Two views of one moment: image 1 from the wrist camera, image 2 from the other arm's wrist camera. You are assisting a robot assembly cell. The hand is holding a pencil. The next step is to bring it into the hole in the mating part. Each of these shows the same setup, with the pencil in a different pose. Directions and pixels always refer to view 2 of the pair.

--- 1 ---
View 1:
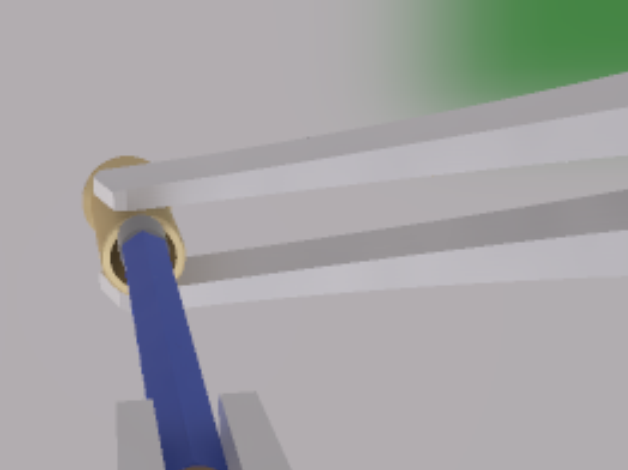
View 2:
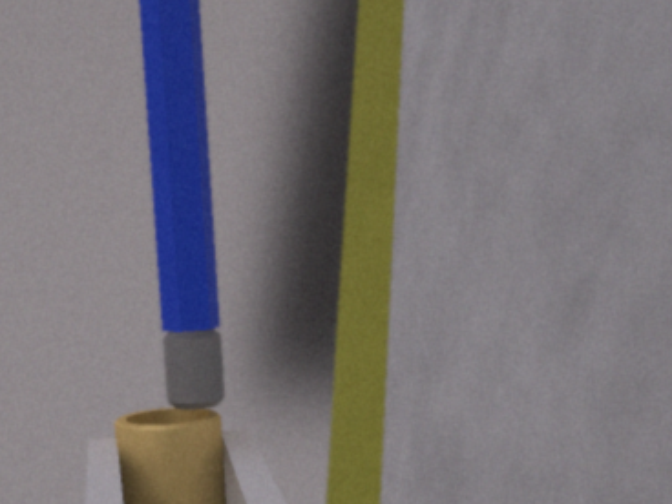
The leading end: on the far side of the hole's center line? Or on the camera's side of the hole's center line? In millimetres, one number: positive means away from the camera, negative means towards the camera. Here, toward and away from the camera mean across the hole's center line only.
0.6
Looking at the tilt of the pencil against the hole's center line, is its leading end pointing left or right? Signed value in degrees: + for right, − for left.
0
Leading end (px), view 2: (196,406)
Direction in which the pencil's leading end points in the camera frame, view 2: [0.07, 0.99, 0.11]
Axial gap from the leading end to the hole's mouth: 1.0 mm

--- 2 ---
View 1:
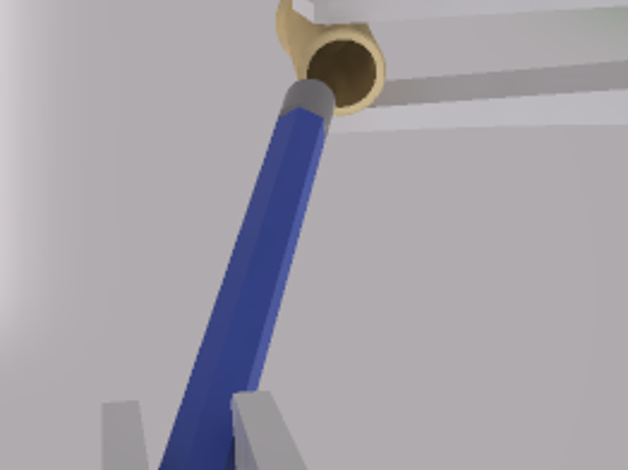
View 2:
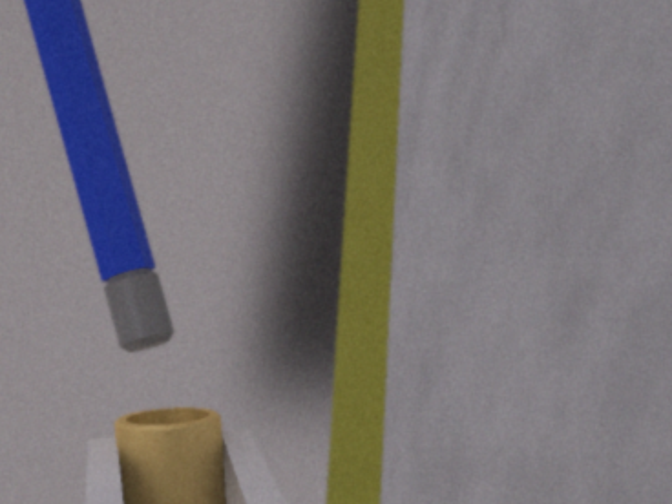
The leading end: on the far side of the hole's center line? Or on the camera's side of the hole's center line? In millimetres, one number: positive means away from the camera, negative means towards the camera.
5.5
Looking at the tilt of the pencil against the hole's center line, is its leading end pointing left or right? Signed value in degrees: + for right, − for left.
12
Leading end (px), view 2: (149,346)
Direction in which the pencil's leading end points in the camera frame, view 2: [0.27, 0.96, -0.07]
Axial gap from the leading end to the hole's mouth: 8.9 mm

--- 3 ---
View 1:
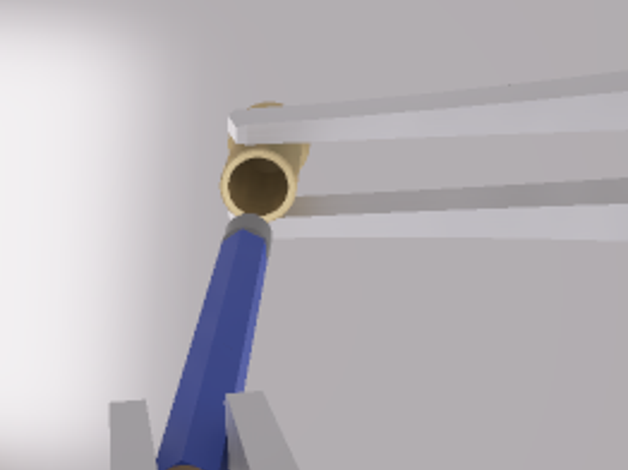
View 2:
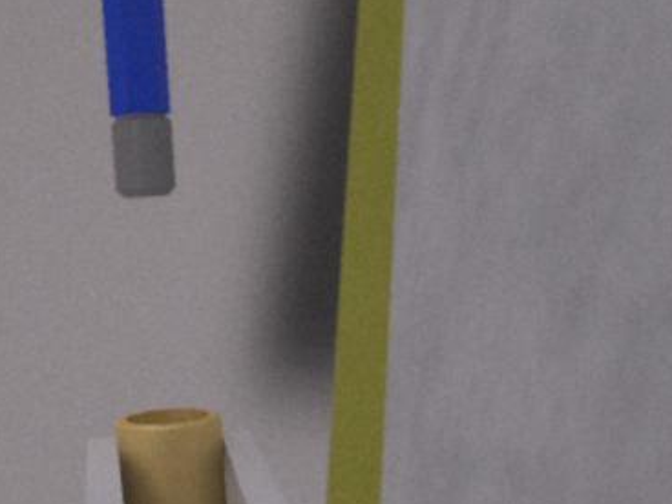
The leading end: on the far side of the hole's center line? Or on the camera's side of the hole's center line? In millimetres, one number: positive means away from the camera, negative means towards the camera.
-0.3
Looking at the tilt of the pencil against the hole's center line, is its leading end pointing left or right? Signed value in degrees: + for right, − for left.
0
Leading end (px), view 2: (146,196)
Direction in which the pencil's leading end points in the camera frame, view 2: [0.07, 0.99, 0.13]
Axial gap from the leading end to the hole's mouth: 28.9 mm

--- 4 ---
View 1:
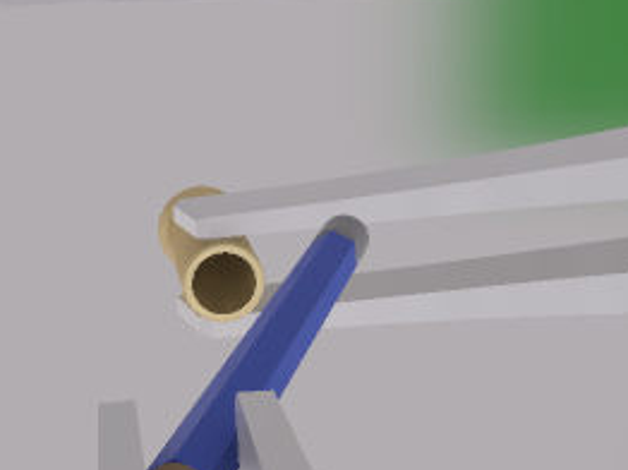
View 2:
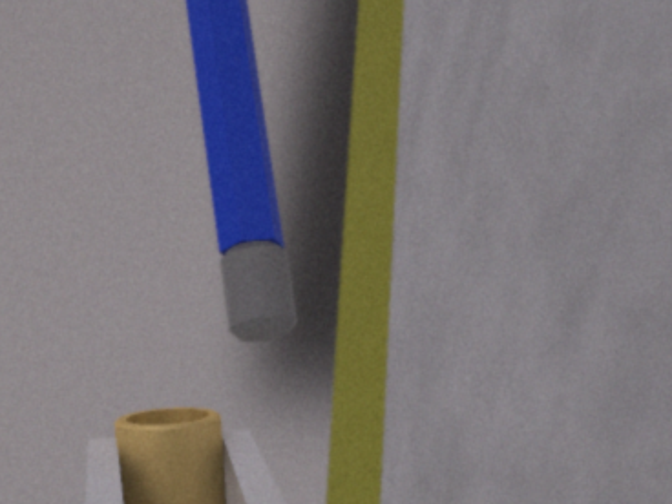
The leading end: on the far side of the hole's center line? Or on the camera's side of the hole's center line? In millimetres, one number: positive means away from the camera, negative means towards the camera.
-17.3
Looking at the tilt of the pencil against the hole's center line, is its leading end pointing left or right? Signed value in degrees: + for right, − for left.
4
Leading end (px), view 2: (263,334)
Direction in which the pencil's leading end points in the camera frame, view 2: [0.11, 0.96, -0.24]
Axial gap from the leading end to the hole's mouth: 11.9 mm

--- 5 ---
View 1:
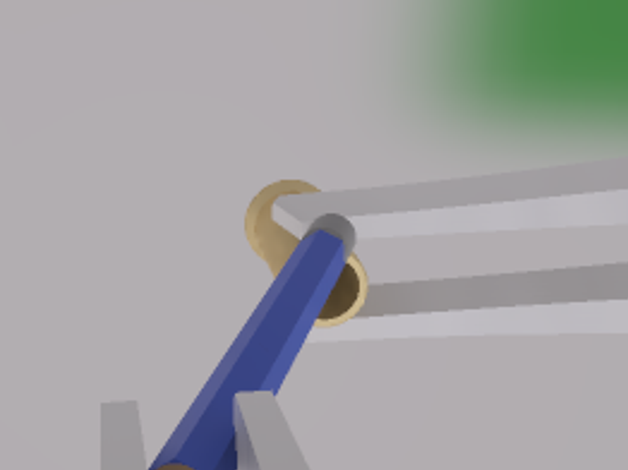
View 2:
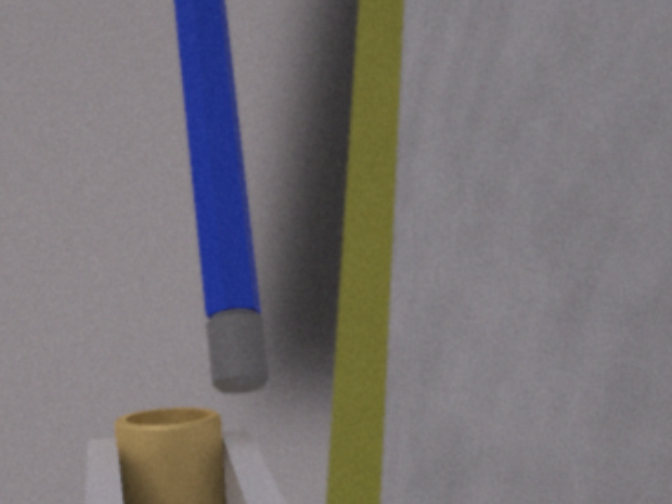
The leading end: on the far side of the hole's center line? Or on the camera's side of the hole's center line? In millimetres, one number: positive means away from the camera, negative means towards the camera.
1.2
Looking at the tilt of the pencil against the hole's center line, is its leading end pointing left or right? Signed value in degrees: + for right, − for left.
2
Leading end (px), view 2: (241,389)
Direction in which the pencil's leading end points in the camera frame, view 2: [0.09, 0.97, -0.22]
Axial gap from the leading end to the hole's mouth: 2.9 mm

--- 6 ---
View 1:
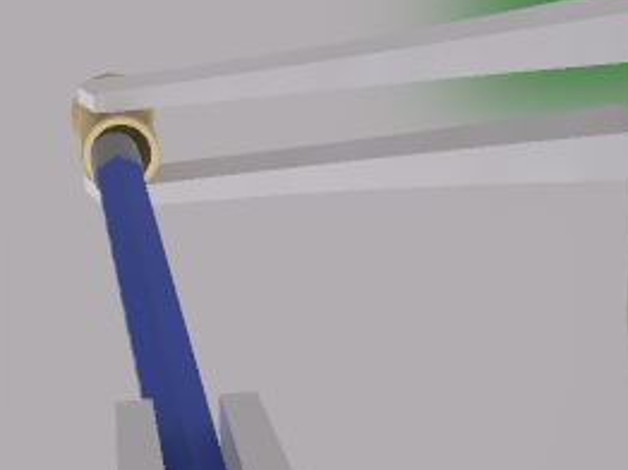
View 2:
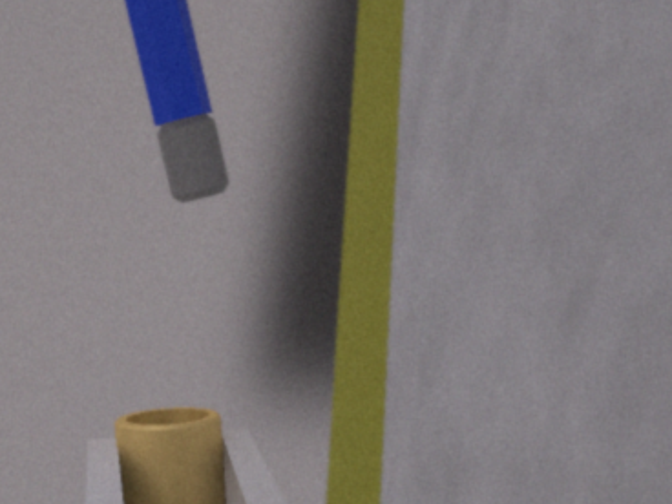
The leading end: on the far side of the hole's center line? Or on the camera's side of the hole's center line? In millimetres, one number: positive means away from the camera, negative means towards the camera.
2.6
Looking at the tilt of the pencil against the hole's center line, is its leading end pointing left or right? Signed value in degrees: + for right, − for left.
10
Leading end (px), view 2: (202,197)
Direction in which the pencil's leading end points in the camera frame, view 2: [0.24, 0.95, 0.18]
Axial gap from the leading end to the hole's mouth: 28.4 mm
